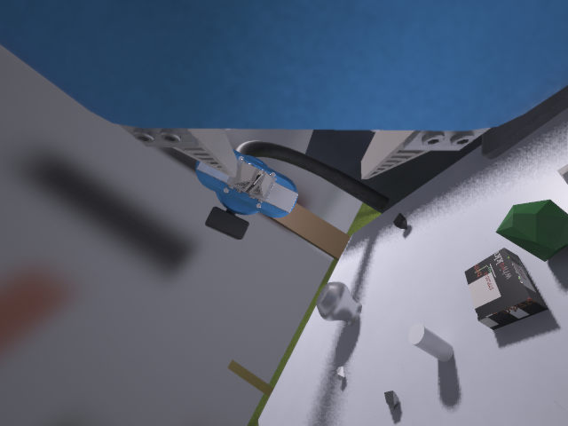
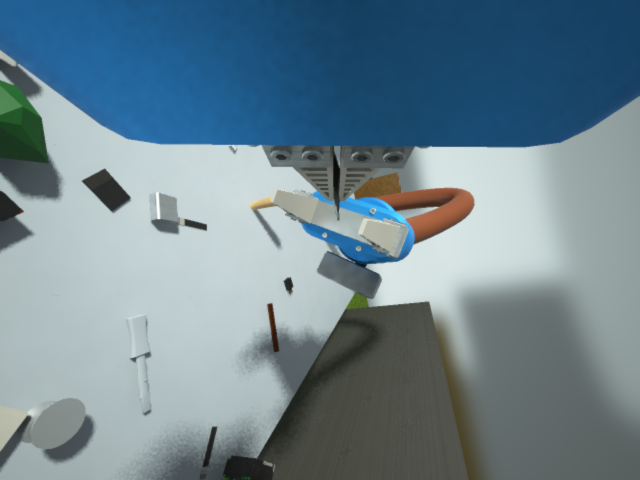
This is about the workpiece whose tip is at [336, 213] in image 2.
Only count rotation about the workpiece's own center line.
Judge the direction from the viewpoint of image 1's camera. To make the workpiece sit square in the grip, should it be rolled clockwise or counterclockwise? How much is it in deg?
15° counterclockwise
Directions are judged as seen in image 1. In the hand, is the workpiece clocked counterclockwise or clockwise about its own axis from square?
clockwise
